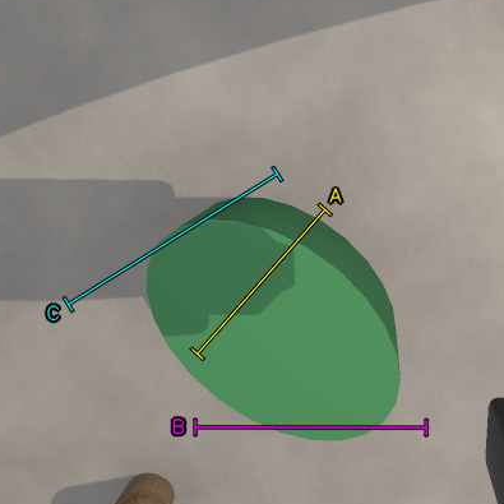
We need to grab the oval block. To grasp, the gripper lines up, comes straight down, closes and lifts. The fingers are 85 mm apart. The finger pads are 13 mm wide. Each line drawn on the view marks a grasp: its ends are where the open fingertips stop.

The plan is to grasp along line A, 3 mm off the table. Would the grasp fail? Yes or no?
No
